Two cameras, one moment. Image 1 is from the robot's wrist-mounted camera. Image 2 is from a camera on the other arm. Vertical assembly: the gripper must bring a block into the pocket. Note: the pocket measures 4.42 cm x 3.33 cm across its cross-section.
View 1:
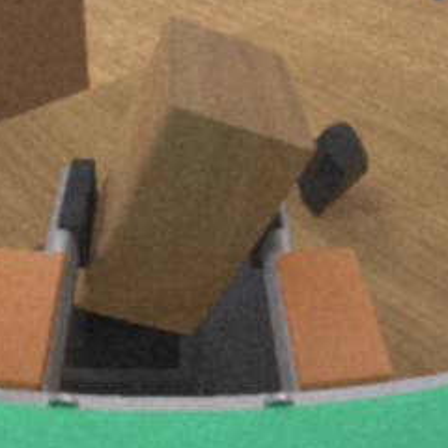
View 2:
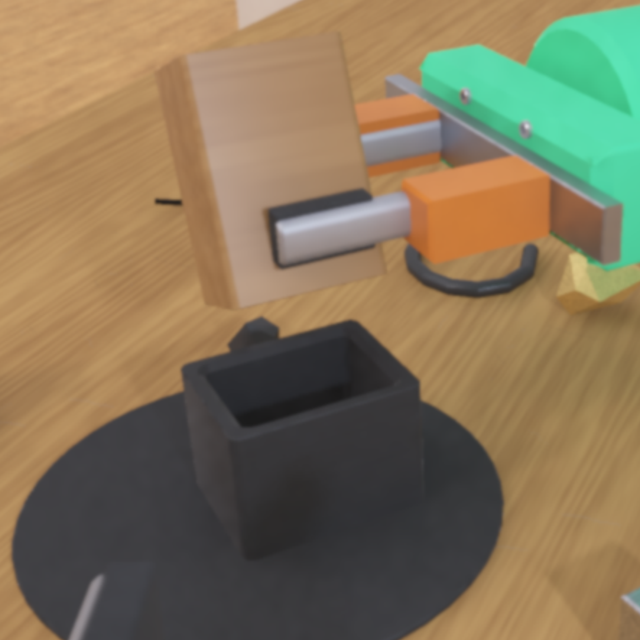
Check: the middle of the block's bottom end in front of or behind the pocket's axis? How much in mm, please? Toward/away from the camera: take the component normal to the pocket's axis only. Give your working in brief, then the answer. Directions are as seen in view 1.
View 1: bottom at (137, 262), pocket at (126, 307)
View 2: bottom at (294, 289), pocket at (298, 374)
Let g be the gap along the axis, d the offset away from view 1's camera, and s the offset to the right in view 1
s ≈ 4.2 mm
In view 1 it looks 12.5 mm out along the axis: 0.64 g + 0.77 d - 0.01 s = 12.5
In view 2 it looks 22.8 mm out along the axis: 0.86 g - 0.21 d + 0.47 s = 22.8
Solving: g = 23.4 mm, d = -3.2 mm
Answer: in front, 3.2 mm

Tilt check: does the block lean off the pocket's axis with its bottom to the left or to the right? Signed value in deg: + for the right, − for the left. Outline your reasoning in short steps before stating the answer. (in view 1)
Bottom at (137, 262)
50 mm back along its center line: (211, 123)
If it were straight, that would be at (131, 110)
The difference has a component of 79.1 px to the right
At about 4.34 px/mm, that's 79.1 / 4.34 = 18.2 mm
Its top leans asin(18.2 / 50) = 21° that way, so its bottom points to the left
Answer: -21

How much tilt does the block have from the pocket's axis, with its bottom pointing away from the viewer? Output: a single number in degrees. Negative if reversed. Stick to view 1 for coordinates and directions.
2

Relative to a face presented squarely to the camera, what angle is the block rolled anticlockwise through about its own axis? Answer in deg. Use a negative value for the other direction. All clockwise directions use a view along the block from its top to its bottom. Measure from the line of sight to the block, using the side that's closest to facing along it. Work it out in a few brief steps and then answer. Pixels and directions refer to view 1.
Across its bottom, its midline runs from (82, 246) to (191, 276)
Square to the camera, that would run from (86, 234) to (189, 288)
So it's rolled about 18° anticlockwise
Answer: 18
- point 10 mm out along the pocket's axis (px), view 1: (124, 286)
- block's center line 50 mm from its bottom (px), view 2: (256, 103)
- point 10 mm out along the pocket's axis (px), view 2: (295, 342)
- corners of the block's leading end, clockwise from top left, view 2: (202, 304), (347, 270), (390, 273), (233, 310)
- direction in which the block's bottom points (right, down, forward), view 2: [0.19, 0.97, 0.14]
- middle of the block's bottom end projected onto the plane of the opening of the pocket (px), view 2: (301, 364)
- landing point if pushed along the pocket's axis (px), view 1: (140, 314)

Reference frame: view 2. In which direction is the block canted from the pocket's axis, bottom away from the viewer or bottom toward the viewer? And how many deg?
toward, 21°

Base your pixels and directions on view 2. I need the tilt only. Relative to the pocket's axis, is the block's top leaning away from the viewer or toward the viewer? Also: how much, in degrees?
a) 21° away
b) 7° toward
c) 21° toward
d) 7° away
a
